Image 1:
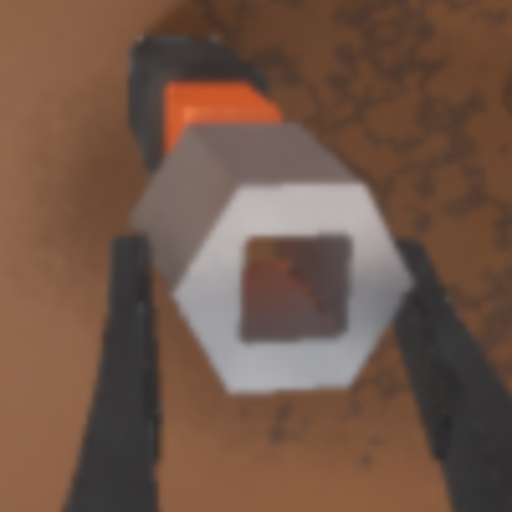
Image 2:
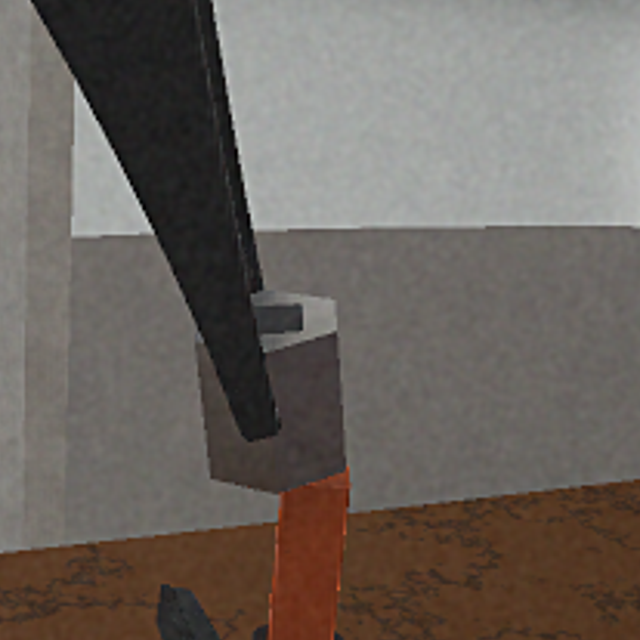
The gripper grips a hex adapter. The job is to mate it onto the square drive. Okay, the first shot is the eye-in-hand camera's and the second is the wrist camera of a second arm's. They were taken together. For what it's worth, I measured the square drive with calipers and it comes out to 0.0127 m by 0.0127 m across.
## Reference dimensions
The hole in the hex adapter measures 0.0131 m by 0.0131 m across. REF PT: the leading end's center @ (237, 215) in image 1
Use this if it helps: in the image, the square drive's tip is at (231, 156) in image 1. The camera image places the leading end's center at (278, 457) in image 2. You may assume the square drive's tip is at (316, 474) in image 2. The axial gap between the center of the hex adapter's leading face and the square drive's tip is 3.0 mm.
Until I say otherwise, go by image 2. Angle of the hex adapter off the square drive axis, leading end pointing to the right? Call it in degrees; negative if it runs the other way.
8.3
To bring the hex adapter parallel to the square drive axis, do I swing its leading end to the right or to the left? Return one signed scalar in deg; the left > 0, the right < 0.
8.3
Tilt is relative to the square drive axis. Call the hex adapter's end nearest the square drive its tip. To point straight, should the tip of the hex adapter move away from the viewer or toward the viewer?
toward
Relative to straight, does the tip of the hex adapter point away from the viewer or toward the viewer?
away
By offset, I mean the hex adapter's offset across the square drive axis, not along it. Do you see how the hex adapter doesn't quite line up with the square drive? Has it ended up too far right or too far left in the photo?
It's ended up too far left.
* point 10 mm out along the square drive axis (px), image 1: (239, 166)
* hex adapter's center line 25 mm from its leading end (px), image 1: (289, 280)
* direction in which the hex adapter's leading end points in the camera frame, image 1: [-0.27, -0.27, 0.92]
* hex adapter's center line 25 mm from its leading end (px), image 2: (267, 334)
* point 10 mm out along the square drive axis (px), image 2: (320, 423)
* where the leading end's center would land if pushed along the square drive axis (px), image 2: (277, 472)
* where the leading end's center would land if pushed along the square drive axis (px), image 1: (234, 211)
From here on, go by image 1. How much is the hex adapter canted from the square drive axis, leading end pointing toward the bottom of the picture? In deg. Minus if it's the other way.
-8.8
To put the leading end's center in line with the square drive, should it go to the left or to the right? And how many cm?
left, 0.04 cm
